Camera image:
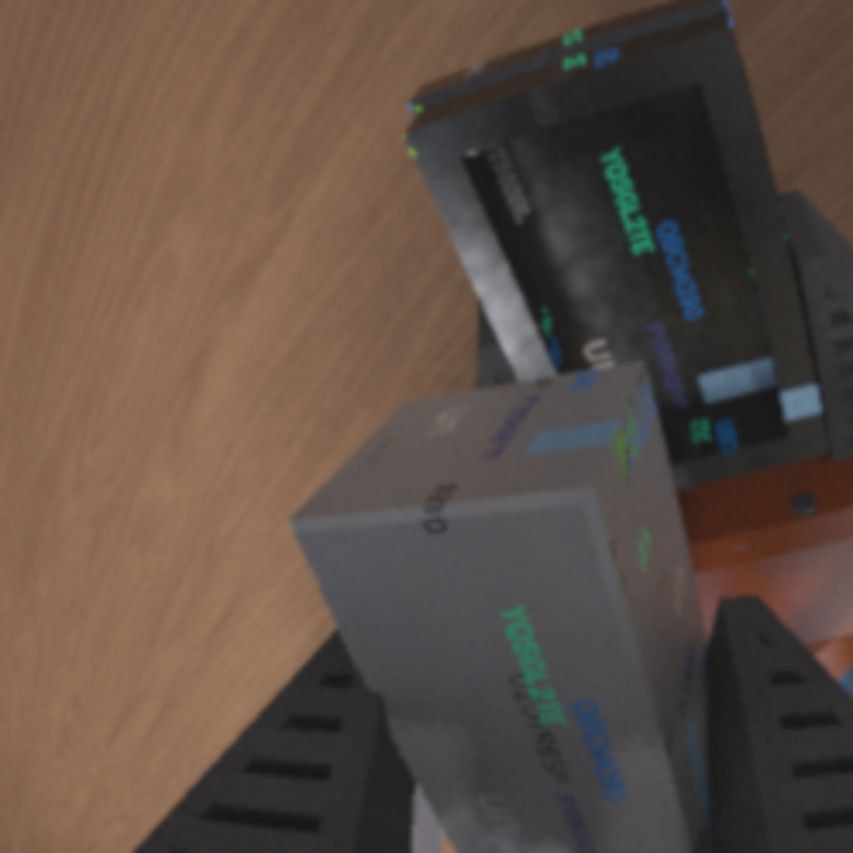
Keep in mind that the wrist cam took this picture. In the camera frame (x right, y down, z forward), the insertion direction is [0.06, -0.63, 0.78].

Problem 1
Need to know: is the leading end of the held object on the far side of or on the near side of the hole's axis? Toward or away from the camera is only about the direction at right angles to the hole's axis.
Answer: far side

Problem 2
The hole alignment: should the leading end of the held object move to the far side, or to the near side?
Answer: near side
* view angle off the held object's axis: 39°
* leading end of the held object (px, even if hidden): (583, 589)
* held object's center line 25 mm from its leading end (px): (530, 729)

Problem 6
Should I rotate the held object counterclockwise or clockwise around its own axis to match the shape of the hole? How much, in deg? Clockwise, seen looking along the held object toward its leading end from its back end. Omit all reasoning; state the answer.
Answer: counterclockwise, 2°
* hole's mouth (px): (645, 310)
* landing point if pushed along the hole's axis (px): (588, 403)
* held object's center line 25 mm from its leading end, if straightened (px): (576, 765)
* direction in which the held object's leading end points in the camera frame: [0.25, -0.41, 0.88]
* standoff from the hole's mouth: 38.3 mm

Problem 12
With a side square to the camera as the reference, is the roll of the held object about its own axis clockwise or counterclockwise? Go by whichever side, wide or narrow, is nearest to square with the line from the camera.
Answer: counterclockwise

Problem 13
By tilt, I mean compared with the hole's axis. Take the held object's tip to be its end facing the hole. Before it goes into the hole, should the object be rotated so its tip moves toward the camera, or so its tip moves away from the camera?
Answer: It should be rotated so its tip moves toward the camera.

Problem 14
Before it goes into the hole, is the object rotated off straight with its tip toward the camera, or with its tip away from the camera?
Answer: It's rotated with its tip away from the camera.

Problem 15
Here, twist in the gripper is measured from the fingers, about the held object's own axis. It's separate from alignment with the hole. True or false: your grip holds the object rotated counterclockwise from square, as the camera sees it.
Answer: True

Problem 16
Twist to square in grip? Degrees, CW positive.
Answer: +15°
